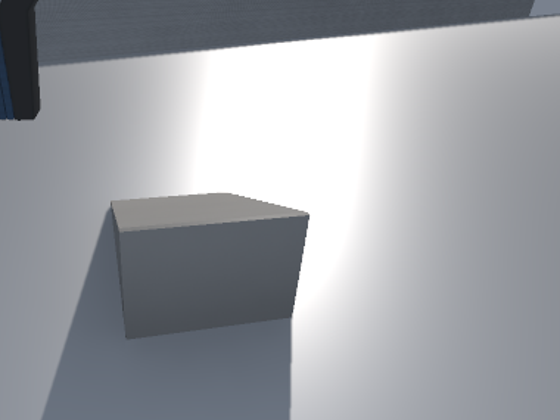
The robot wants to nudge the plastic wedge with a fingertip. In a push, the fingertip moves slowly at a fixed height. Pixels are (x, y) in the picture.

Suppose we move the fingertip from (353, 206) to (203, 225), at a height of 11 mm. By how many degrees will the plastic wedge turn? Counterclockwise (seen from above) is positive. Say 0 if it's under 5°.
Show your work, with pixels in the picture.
In the picture, it goes mostly left.
The center of mass is at (194, 241). Projected to the push's height, it's at (193, 249).
The push's line passes above the center of mass.
Pushing left, above the center of mass, turns it counterclockwise.
Answer: 20
